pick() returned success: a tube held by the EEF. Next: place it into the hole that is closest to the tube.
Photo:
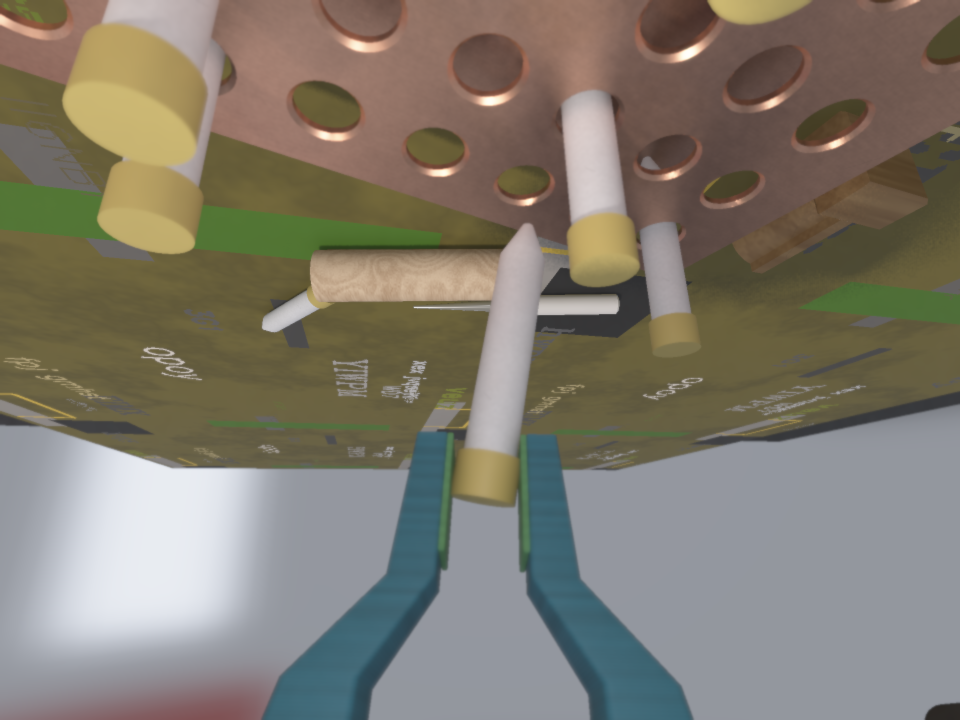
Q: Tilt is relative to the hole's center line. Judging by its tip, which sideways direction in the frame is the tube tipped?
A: Right
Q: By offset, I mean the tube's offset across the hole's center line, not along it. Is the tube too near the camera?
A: Yes
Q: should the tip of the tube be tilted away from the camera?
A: no
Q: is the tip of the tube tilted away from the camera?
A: yes
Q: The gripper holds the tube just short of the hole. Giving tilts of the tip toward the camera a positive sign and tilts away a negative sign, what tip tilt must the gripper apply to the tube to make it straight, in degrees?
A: +5.0°
